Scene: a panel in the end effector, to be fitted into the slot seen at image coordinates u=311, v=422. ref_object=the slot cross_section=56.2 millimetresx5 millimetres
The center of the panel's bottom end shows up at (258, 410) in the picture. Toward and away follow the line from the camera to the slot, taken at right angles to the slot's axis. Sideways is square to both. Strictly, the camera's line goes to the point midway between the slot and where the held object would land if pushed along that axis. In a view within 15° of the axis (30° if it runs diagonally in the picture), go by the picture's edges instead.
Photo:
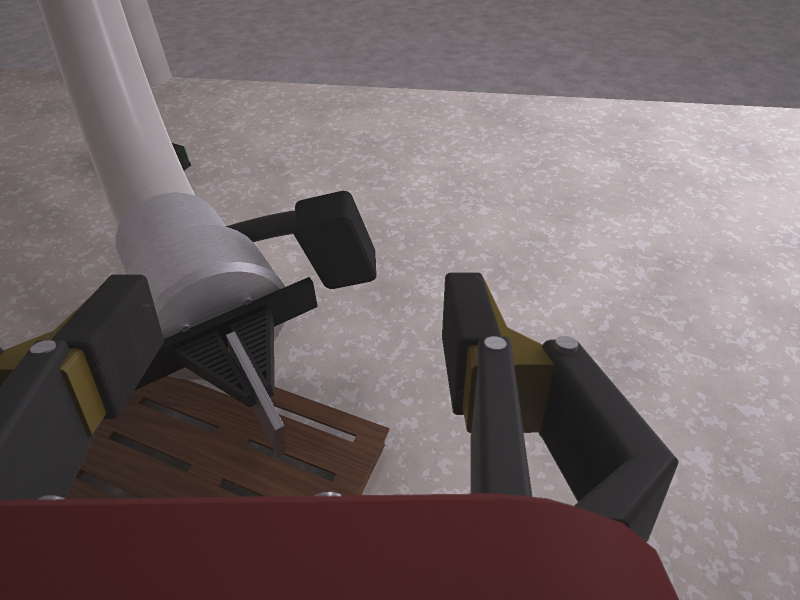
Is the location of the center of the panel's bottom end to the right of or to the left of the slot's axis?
Left
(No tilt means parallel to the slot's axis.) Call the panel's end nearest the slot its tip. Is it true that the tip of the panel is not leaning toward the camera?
Yes
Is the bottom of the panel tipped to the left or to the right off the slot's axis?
Left
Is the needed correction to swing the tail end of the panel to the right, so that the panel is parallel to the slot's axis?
No
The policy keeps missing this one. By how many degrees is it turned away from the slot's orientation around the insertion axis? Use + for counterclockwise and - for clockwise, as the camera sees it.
-34°
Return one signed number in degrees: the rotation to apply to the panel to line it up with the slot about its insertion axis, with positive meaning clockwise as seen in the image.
-34
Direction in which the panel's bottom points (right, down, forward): [-0.16, 0.55, 0.82]
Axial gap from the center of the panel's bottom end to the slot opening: 28 mm
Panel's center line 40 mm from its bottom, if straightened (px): (241, 365)
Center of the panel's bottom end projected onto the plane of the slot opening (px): (268, 437)
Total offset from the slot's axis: 26 mm
